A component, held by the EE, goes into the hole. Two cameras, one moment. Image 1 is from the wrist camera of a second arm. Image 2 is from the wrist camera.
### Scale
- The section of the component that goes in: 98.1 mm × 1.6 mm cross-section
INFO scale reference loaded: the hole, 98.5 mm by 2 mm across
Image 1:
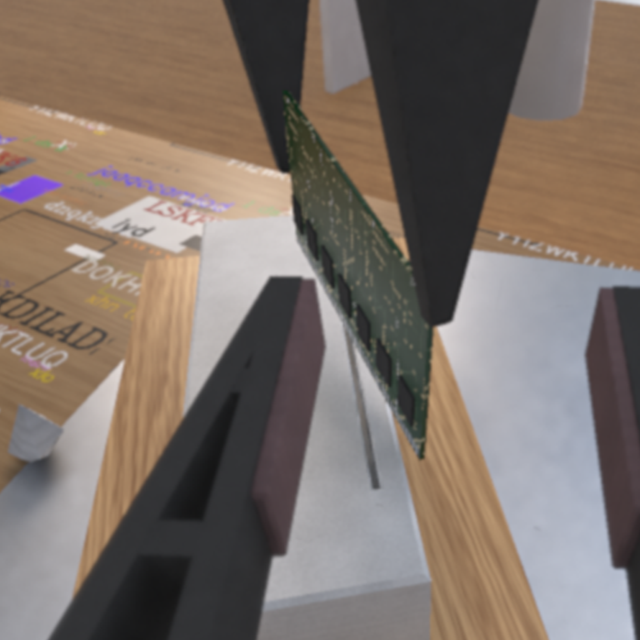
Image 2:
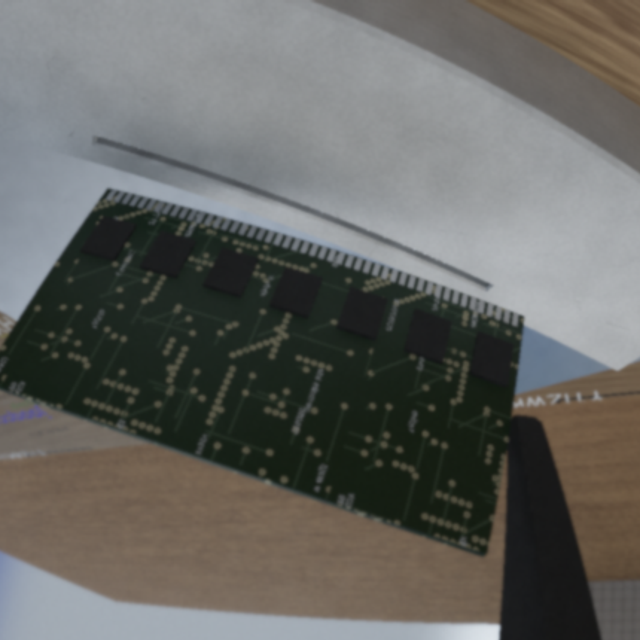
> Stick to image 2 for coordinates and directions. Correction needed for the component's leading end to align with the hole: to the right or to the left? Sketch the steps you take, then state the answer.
Leading end at (312, 244), hole at (304, 210)
Gap along the axis ≈ 9.1 mm
Pushed straight in, it lands at (317, 215)
Its miss has a component of 13.0 px to the right
Scale that way ≈ 4.45 px/mm
Offset = 13.0 / 4.45 = 2.9 mm
Answer: left
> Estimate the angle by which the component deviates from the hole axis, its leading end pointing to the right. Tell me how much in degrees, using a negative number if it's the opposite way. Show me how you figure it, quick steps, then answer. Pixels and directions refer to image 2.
Leading end at (312, 244)
50 mm back along its center line: (233, 435)
If it were straight, that would be at (274, 451)
The difference has a component of 43.1 px to the left
At about 5.61 px/mm, that's 43.1 / 5.61 = 7.7 mm
Its back end leans asin(7.7 / 50) = 9° that way, so its leading end points to the right
Answer: 9
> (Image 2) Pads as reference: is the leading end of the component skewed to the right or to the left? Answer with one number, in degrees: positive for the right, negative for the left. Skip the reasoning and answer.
14
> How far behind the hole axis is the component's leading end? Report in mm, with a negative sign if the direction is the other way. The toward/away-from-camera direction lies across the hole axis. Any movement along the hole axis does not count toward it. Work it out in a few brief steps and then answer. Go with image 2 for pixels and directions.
Image 2: leading end at (312, 244), hole at (304, 210)
Image 1: leading end at (351, 334), hole at (353, 364)
Let g be the gap along the axis, d the offset away from image 2's camera, and s the offset to the right in image 2
s ≈ 2.9 mm
In image 2 it looks 7.0 mm out along the axis: 0.71 g + 0.71 d - 0.01 s = 7.0
In image 1 it looks -0.1 mm across the axis (right is positive): 0.94 d - 0.33 s = -0.1
Solving: g = 9.0 mm, d = 0.9 mm
Answer: 0.9
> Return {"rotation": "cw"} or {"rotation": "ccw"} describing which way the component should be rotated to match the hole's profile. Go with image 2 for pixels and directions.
{"rotation": "cw"}
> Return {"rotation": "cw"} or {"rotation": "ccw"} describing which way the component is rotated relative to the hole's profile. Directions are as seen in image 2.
{"rotation": "ccw"}
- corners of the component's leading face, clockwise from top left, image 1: (298, 245), (303, 244), (420, 451), (415, 453)
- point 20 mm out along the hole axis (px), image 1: (350, 310)
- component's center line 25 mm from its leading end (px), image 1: (349, 271)
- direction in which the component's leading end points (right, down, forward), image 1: [-0.06, 0.75, 0.66]
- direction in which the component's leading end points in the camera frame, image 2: [0.33, -0.84, 0.42]
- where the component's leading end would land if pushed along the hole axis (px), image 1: (352, 358)
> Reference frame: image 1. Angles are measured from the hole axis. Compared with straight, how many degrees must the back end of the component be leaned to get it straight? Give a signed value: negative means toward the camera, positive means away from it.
+9°
